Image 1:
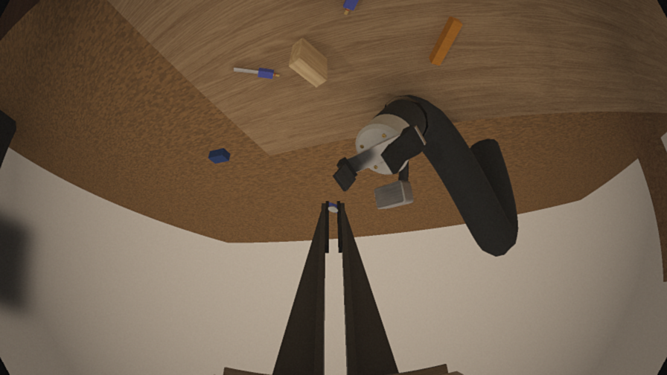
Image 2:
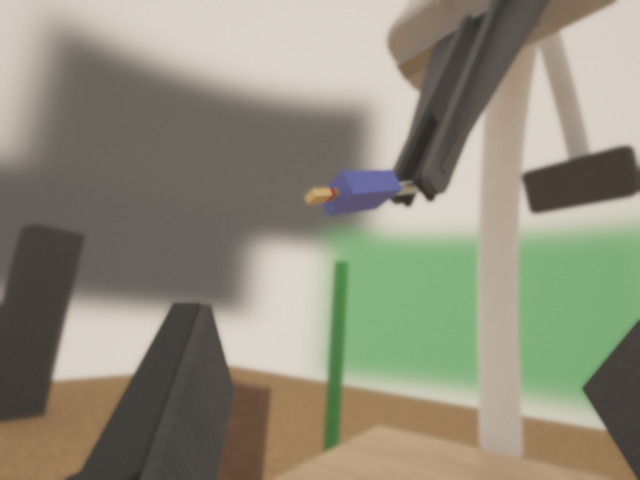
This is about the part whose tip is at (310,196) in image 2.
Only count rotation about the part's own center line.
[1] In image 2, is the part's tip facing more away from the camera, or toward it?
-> Toward

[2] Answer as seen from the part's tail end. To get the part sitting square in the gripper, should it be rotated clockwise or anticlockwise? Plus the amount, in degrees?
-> Anticlockwise, 18°

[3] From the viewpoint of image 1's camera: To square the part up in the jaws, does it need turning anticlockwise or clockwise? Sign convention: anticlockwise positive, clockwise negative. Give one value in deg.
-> +18
